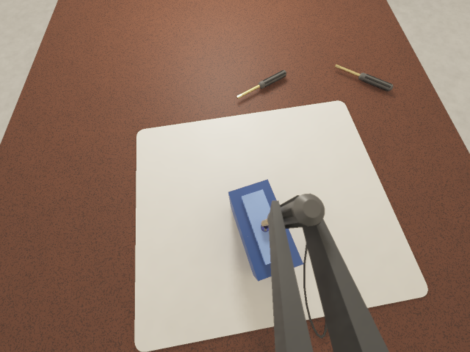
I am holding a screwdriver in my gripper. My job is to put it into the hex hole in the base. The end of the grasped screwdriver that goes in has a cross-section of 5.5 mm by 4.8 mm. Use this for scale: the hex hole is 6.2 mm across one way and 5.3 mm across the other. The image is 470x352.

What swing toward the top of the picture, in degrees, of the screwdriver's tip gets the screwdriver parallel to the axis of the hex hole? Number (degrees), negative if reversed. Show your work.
Tip at (263, 223)
50 mm back along its center line: (275, 219)
If it were straight, that would be at (271, 212)
The difference has a component of 7.0 px toward the bottom of the picture
At about 1.39 px/mm, that's 7.0 / 1.39 = 5.0 mm
Its tail end leans asin(5.0 / 50) = 6° that way, so its tip points toward the top of the picture
Final answer: -6
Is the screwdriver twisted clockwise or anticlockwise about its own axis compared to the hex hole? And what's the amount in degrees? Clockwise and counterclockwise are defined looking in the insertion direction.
Can't tell exactly from this view: probably between 32° clockwise and 13° anticlockwise. I'd look again from closer, or from another side.
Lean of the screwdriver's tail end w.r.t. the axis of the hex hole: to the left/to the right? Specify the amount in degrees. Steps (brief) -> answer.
Tip at (263, 223)
50 mm back along its center line: (275, 219)
If it were straight, that would be at (271, 212)
The difference has a component of 3.4 px to the right
At about 1.39 px/mm, that's 3.4 / 1.39 = 2.4 mm
Its tail end leans asin(2.4 / 50) = 3° that way, so its tip points to the left
Final answer: 3° right
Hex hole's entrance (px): (266, 226)
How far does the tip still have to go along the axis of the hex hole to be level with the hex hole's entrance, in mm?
Hard to tell from nearly end-on: probably 24 to 48 mm. A look from the side would settle it.
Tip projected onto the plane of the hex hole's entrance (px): (260, 227)
